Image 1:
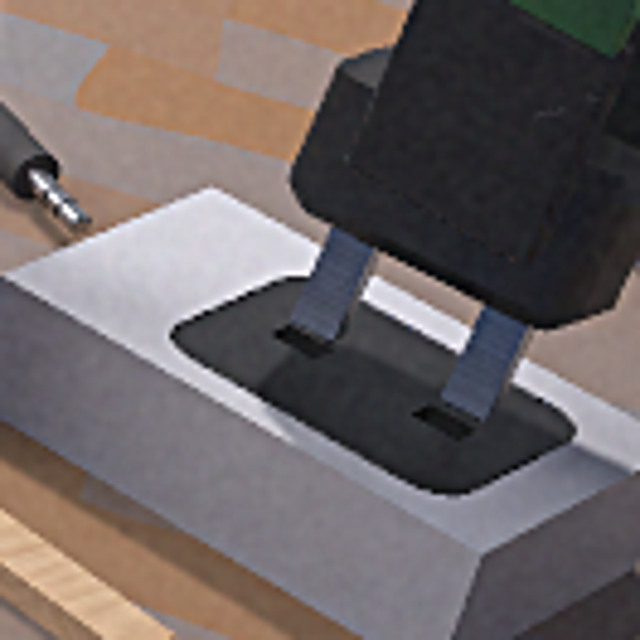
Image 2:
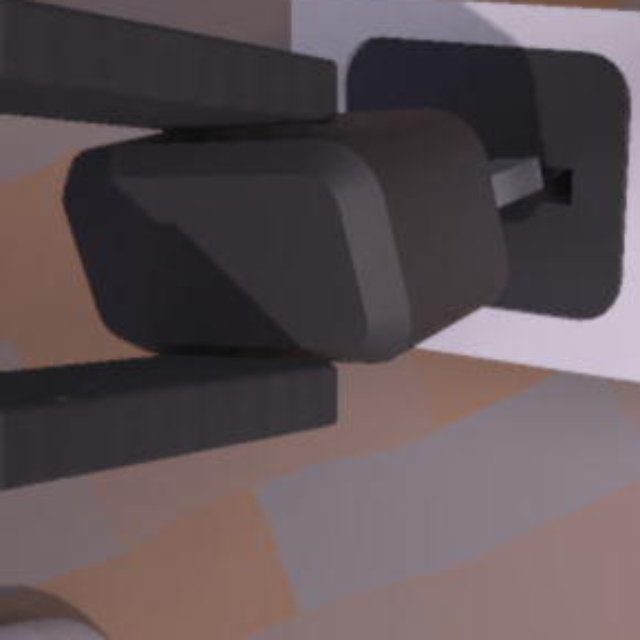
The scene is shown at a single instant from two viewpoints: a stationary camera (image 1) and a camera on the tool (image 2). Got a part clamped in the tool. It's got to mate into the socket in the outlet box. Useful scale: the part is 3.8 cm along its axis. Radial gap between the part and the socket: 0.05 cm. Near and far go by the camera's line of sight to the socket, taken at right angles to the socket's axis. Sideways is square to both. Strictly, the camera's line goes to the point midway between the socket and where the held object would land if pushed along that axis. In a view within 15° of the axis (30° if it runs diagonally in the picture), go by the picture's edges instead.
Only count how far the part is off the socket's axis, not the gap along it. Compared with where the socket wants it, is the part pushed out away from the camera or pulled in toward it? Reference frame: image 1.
Pulled in
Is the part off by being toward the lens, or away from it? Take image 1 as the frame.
Toward the lens, 1 mm.
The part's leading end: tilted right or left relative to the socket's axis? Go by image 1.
left
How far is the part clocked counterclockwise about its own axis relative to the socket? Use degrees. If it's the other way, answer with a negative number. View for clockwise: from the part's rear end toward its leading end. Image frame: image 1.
7
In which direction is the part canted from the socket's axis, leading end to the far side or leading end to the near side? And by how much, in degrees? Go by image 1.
near side, 11°
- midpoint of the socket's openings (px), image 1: (372, 381)
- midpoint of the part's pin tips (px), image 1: (390, 370)
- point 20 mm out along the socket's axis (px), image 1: (418, 250)
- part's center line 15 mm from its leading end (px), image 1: (437, 268)
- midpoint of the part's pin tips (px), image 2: (452, 173)
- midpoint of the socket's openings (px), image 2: (478, 177)
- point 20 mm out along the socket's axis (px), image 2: (373, 183)
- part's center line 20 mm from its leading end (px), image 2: (343, 214)
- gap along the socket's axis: 3 mm
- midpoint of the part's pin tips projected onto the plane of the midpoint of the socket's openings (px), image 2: (466, 173)
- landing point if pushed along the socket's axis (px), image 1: (383, 389)
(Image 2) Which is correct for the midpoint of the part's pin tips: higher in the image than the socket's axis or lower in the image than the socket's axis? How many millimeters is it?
higher, 1 mm
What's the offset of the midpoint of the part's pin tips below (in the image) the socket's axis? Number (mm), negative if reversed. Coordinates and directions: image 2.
-1
